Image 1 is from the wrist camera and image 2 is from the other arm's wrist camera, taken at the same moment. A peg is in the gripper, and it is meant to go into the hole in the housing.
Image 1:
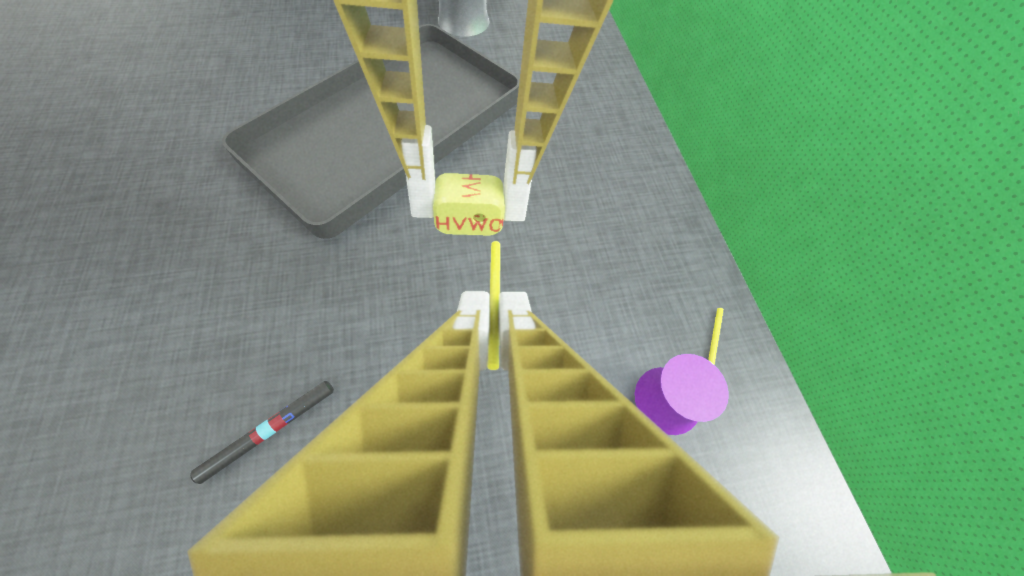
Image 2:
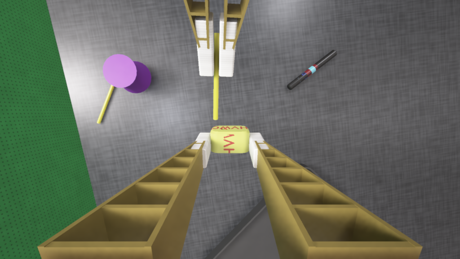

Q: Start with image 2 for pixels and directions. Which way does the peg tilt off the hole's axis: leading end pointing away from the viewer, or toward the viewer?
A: away
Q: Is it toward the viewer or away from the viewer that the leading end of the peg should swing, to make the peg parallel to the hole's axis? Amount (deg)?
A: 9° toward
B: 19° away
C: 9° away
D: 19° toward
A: A
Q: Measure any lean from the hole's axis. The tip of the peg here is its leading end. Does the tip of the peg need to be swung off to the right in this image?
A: Yes.
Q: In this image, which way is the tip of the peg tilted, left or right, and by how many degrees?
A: Left, 2 degrees
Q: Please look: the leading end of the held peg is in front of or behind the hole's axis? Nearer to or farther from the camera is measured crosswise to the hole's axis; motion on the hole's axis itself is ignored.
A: behind
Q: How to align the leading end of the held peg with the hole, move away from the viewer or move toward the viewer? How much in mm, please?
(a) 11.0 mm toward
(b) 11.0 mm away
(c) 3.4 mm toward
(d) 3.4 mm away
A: a
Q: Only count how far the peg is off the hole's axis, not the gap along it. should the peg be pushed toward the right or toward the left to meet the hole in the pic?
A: toward the right
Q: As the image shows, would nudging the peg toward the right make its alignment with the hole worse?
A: No
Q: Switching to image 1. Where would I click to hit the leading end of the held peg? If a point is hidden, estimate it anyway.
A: (495, 244)
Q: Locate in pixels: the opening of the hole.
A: (479, 218)
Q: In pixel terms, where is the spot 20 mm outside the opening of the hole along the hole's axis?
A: (479, 252)
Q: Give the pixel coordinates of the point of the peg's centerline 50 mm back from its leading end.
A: (494, 328)
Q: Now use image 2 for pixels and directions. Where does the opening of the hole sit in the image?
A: (224, 128)
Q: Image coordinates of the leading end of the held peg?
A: (215, 119)
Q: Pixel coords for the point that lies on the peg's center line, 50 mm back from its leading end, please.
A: (216, 57)
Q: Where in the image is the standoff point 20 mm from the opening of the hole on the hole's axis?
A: (224, 104)
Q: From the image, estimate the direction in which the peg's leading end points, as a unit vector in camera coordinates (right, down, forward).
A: [-0.05, 0.92, 0.39]
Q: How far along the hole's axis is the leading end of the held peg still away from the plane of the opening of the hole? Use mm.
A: 6.1 mm
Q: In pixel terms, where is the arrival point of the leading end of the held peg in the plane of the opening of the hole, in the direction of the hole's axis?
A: (215, 125)
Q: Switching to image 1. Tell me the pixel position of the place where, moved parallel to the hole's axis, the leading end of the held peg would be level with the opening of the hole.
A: (495, 235)
